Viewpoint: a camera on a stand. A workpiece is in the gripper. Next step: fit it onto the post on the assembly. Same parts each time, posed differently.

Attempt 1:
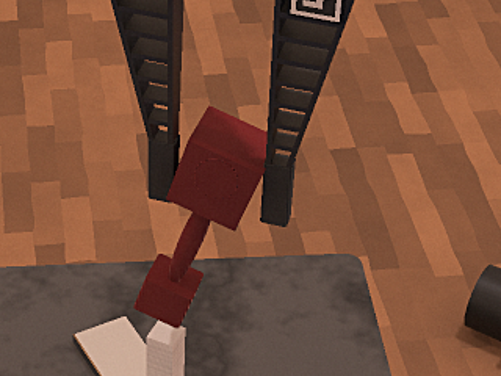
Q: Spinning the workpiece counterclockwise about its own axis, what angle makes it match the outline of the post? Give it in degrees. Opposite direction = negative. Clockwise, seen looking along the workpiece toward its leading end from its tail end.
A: -9
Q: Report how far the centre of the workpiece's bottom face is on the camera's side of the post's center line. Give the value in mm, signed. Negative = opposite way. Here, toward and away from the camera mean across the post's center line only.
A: 0
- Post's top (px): (166, 332)

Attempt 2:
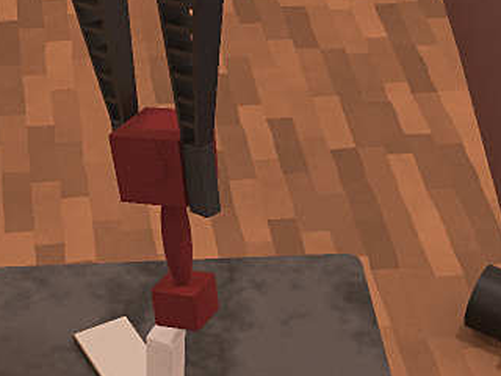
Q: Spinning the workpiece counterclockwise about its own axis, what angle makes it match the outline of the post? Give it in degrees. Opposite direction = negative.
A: 0
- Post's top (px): (166, 332)

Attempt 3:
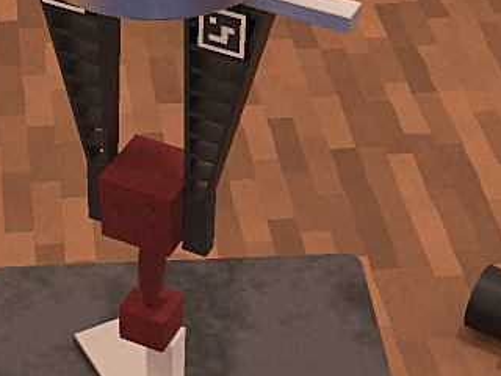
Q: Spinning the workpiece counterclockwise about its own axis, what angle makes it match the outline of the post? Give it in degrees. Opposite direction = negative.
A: 0
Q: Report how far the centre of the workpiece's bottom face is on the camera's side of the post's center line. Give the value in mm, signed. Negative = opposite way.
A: +1
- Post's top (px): (166, 332)

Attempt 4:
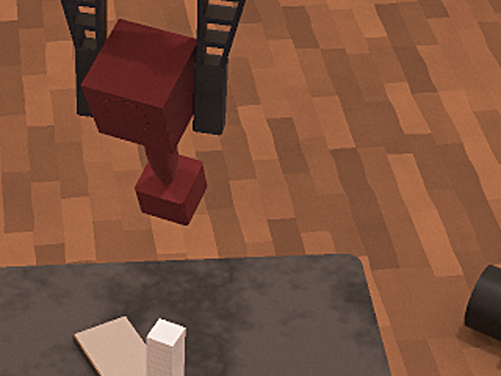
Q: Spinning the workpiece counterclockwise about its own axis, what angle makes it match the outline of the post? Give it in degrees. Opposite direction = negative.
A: -1
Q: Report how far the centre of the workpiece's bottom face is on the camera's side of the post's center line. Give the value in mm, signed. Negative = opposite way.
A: -4
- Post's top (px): (166, 332)

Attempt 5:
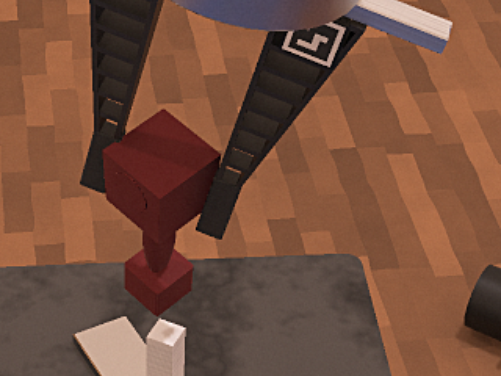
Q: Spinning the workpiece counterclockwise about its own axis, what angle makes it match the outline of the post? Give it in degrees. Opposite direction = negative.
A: +20
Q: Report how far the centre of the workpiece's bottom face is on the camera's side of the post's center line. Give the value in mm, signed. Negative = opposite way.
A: -4
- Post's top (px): (166, 332)

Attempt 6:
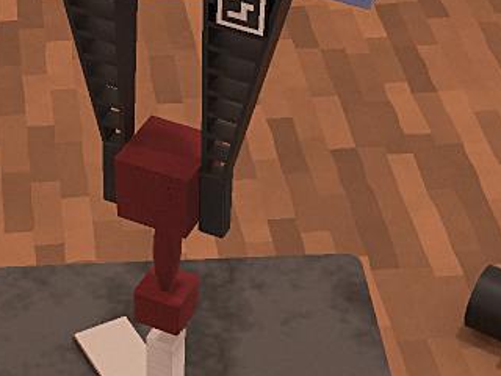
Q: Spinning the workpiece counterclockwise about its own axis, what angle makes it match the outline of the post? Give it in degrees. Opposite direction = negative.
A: 0
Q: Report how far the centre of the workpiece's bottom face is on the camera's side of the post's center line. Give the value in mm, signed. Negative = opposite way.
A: 0
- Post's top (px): (166, 332)

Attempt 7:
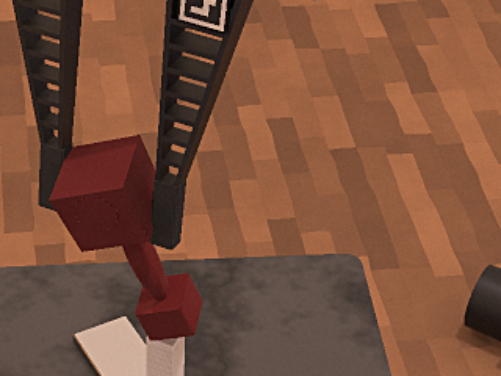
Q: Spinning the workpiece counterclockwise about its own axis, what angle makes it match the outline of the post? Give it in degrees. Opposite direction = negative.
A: -15
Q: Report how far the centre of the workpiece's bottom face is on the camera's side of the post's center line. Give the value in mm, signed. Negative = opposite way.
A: 0
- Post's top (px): (166, 332)

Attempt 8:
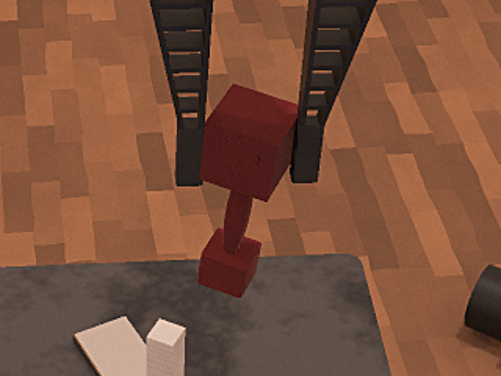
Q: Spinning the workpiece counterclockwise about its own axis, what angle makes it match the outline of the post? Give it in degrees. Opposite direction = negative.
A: -4
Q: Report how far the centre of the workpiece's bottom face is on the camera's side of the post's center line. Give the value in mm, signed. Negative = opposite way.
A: -23
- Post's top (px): (166, 332)
